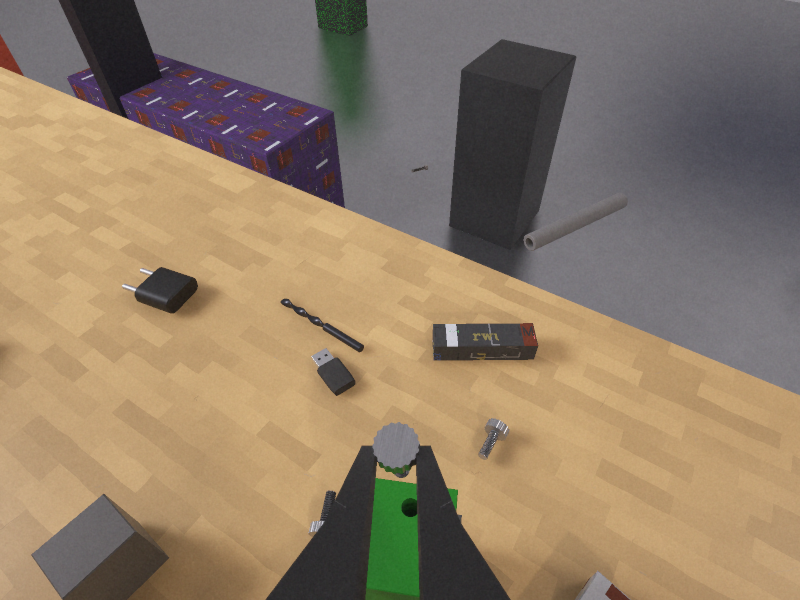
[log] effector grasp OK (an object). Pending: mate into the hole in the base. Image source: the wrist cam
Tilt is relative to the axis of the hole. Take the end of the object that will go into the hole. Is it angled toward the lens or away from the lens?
Away from the lens
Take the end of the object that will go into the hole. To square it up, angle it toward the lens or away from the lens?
Toward the lens
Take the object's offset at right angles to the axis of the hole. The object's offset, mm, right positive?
-3.2 mm
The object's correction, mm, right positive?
3.2 mm
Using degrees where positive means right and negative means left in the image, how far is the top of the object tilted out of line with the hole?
-4°
